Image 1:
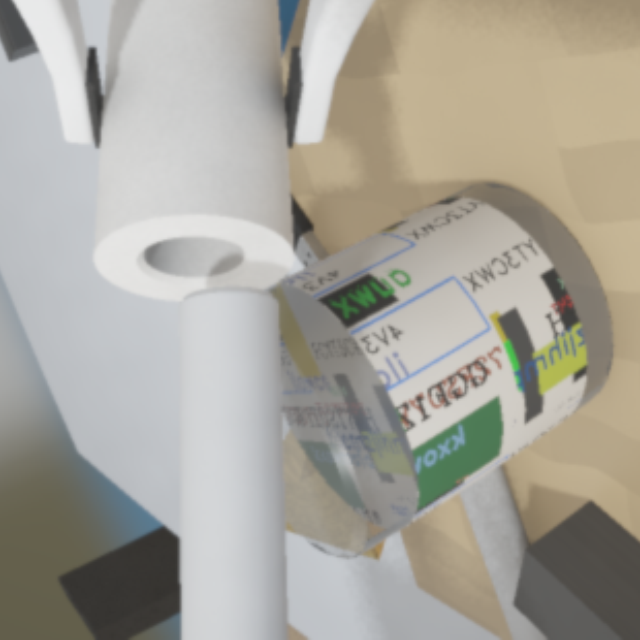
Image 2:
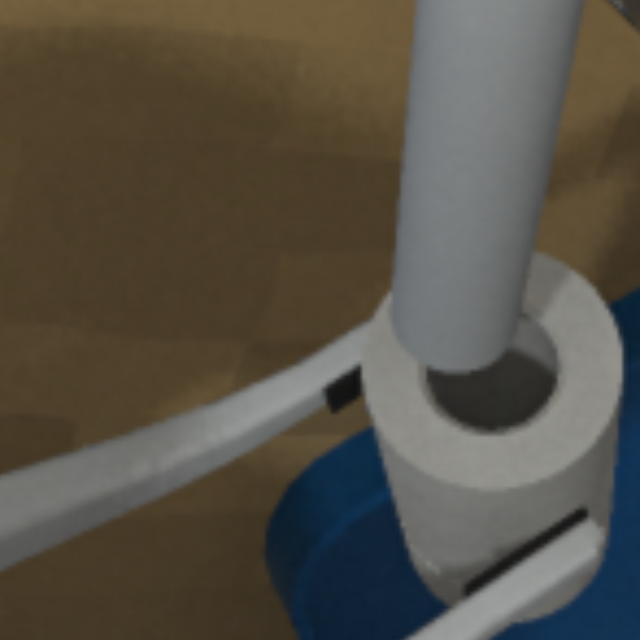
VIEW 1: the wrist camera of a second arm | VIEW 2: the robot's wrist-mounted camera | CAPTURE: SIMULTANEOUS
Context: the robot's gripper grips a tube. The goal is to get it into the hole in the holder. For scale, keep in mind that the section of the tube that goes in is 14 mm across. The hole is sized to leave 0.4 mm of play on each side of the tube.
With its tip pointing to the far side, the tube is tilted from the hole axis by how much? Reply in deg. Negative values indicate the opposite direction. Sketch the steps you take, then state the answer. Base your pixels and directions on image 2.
If it were straight, the tube would be seen about 21° from end-on
It's seen about 26° from end-on
Its tail end leans 26 - 21 = 5° to the far side, so its tip points to the near side
Answer: -5
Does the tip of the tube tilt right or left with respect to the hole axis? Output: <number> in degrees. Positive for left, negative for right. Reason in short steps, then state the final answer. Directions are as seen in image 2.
Tip at (454, 318)
50 mm back along its center line: (489, 71)
If it were straight, that would be at (426, 115)
The difference has a component of 67.7 px right
At about 11.4 px/mm, that's 67.7 / 11.4 = 5.9 mm
Its tail end leans asin(5.9 / 50) = 7° that way, so its tip points left
Answer: 7
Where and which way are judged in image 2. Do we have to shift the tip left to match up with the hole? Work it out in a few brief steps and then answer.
Tip at (454, 318), hole at (492, 364)
Gap along the axis ≈ 6.4 mm
Pushed straight in, it lands at (456, 338)
Its miss has a component of 32.2 px left
Scale that way ≈ 8.96 px/mm
Offset = 32.2 / 8.96 = 3.6 mm
Answer: no
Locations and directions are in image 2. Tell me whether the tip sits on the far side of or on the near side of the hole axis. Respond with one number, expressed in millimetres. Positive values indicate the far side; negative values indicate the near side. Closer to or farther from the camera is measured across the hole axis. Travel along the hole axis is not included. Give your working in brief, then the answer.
Image 2: tip at (454, 318), hole at (492, 364)
Image 1: tip at (228, 298), hole at (194, 262)
Let g be the gap along the axis, d the offset away from image 2's camera, and s the offset to the right in image 2
s ≈ -3.6 mm
In image 2 it looks 5.4 mm out along the axis: 0.33 g + 0.94 d + 0.02 s = 5.4
In image 1 it looks 5.1 mm out along the axis: 0.9 g + 0.21 d + 0.38 s = 5.1
Solving: g = 6.3 mm, d = 3.6 mm
Answer: 3.6
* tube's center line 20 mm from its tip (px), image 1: (231, 438)
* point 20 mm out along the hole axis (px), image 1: (194, 393)
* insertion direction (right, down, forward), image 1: [0.00, -0.84, 0.54]
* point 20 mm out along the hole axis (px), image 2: (486, 300)
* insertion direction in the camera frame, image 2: [0.02, 0.54, 0.84]
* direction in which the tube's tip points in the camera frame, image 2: [-0.08, 0.61, 0.79]
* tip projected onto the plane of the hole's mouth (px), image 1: (227, 257)
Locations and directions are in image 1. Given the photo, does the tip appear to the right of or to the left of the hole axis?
right
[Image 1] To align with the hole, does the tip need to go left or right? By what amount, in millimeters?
4.9 mm left
